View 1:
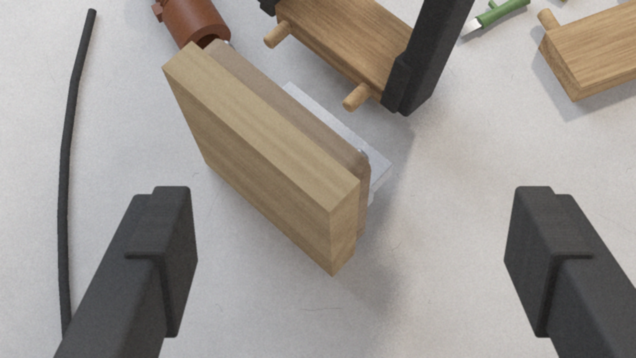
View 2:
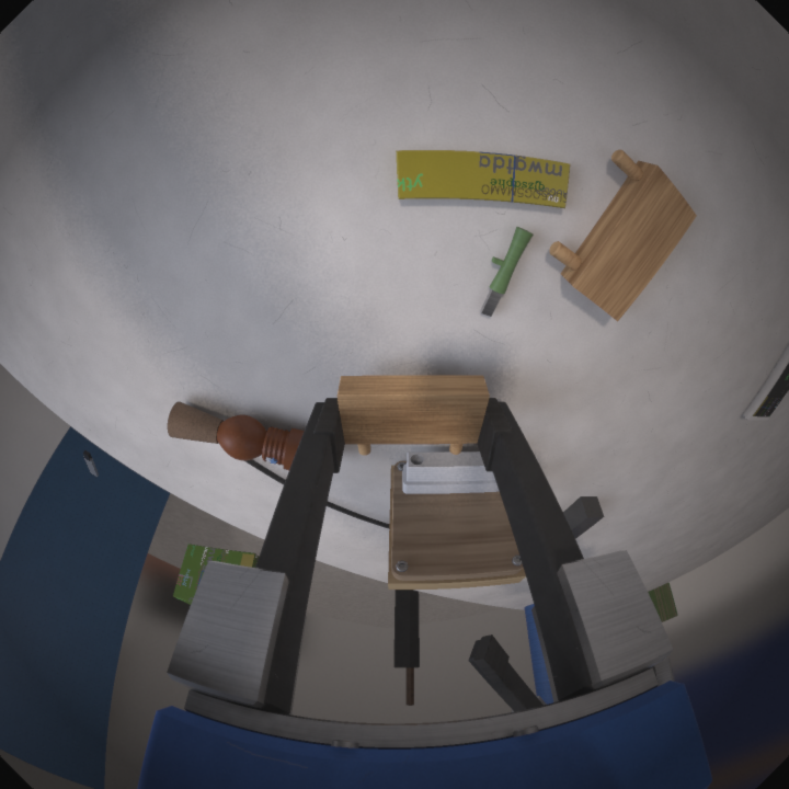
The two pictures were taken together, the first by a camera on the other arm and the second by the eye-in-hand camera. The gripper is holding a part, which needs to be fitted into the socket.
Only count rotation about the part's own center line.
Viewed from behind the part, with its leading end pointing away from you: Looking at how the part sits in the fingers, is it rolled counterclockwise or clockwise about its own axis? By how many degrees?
0.0 degrees
